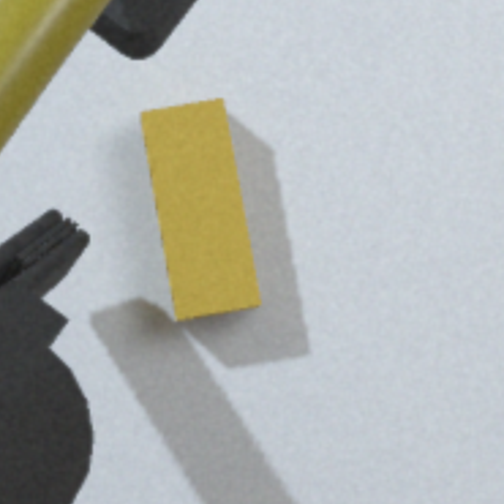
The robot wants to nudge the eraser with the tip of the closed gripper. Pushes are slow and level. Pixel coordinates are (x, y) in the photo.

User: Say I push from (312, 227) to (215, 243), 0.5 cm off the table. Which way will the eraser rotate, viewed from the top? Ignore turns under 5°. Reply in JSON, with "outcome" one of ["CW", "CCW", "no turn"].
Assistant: {"outcome": "CW"}
